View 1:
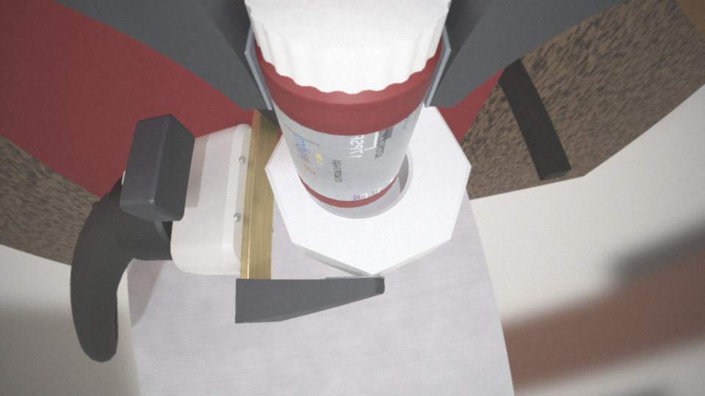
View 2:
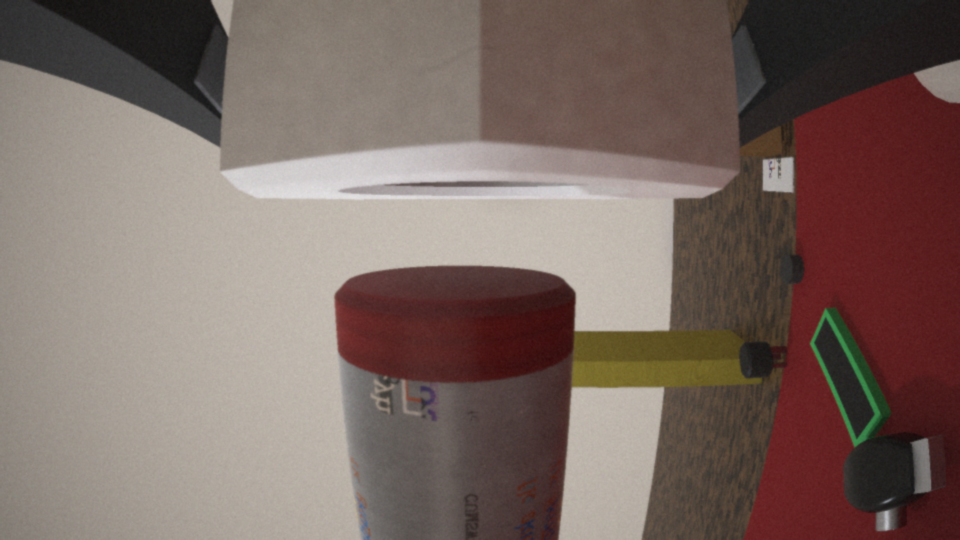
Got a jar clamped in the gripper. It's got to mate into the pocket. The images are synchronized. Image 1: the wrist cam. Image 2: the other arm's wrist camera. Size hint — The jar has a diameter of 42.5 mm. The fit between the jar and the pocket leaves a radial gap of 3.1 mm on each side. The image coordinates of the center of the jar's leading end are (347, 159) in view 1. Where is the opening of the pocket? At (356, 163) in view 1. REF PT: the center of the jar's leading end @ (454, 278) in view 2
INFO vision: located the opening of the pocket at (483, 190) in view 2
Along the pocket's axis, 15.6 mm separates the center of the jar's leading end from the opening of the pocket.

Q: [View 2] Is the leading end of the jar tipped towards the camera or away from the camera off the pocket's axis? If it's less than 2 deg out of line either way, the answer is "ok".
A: ok

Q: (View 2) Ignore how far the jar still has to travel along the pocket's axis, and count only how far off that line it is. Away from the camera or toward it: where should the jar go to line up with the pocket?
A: Away from it

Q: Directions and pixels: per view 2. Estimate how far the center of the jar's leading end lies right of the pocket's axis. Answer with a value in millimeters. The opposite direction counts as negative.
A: -5.2

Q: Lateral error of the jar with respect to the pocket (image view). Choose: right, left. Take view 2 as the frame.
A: Left
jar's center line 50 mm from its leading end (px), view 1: (347, 86)
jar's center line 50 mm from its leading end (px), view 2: (459, 513)
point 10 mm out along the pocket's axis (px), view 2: (483, 245)
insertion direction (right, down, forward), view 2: [0.00, -0.99, -0.12]
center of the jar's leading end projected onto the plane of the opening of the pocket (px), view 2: (454, 189)
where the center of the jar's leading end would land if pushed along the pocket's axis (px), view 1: (348, 173)
